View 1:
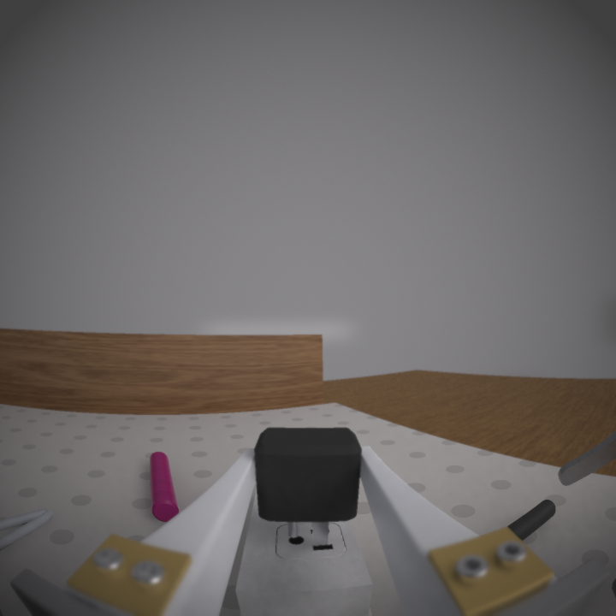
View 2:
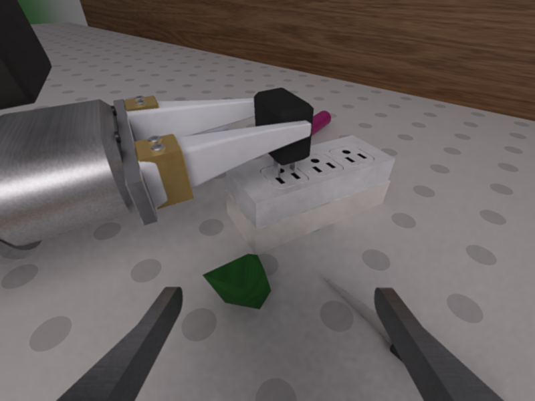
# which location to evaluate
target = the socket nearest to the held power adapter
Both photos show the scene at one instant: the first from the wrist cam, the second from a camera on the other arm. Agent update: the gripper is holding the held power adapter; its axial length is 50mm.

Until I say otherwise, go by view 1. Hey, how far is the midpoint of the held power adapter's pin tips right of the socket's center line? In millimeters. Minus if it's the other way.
-1.0

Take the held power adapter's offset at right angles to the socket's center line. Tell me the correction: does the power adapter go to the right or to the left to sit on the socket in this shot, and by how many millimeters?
To the right, 1.0 millimeters

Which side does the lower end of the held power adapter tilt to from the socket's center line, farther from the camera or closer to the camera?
farther

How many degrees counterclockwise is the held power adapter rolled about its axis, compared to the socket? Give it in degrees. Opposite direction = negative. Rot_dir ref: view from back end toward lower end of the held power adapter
-3.0
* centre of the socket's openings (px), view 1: [309, 539]
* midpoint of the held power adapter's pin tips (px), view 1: [307, 535]
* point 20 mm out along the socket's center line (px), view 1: [308, 504]
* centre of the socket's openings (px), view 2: [284, 174]
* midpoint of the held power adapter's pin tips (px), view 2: [281, 169]
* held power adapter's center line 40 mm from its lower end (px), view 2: [282, 114]
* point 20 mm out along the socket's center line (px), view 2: [285, 149]
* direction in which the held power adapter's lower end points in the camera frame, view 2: [0.02, 0.76, 0.65]
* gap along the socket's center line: 4.2 mm
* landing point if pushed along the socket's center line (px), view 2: [281, 174]
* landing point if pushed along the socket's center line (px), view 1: [307, 542]
